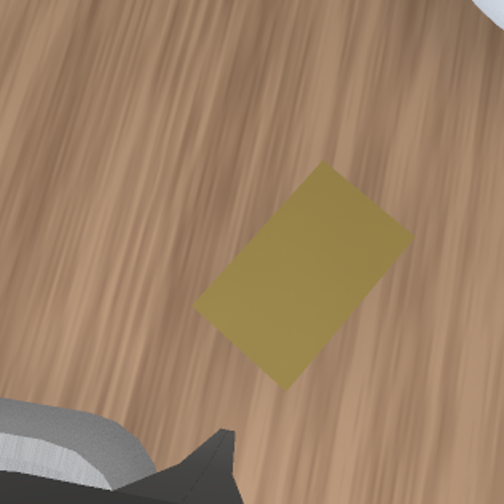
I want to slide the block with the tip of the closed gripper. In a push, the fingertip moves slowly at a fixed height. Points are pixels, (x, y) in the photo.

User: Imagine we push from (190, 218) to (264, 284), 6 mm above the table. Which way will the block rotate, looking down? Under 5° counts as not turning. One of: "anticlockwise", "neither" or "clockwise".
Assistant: anticlockwise
